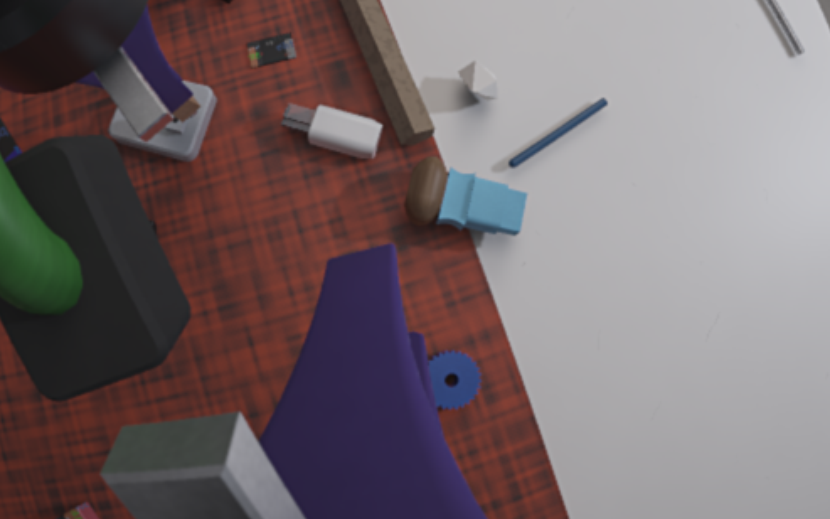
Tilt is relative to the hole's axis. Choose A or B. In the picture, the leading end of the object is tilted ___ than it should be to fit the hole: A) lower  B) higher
B

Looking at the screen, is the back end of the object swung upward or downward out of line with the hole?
downward

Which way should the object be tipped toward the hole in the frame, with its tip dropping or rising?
dropping

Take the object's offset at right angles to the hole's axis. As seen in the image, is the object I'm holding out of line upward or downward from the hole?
upward

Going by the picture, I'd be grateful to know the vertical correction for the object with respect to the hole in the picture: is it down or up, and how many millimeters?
Down, 2 mm

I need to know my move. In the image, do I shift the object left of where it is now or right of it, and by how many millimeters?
Left of it, 10 mm

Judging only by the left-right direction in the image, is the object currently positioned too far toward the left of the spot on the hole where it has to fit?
No

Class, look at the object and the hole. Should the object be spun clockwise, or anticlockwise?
anticlockwise

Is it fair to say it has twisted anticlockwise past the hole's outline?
No

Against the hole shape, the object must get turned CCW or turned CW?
CCW
